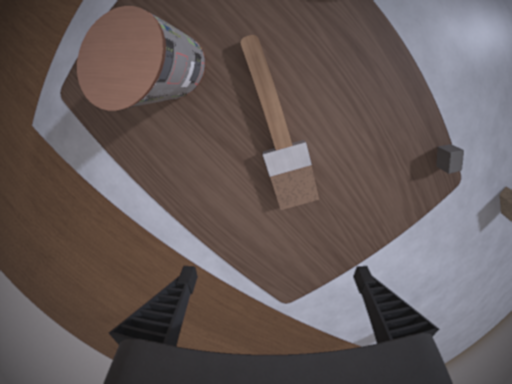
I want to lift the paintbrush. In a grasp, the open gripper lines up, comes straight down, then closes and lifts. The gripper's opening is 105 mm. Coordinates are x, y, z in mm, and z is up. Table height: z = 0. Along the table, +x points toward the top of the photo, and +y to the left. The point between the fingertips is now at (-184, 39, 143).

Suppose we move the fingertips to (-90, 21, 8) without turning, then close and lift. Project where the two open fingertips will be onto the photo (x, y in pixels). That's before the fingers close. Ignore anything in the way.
(240, 103) and (340, 107)

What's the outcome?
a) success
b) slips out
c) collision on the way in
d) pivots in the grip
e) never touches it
a
